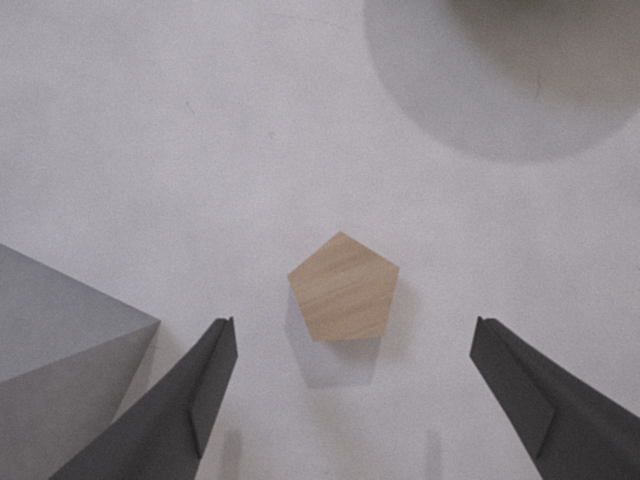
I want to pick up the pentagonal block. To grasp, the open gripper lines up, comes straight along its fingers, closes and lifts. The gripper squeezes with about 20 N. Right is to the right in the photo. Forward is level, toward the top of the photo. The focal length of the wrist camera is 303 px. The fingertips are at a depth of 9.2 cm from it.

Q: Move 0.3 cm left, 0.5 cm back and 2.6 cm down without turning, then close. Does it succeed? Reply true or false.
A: true
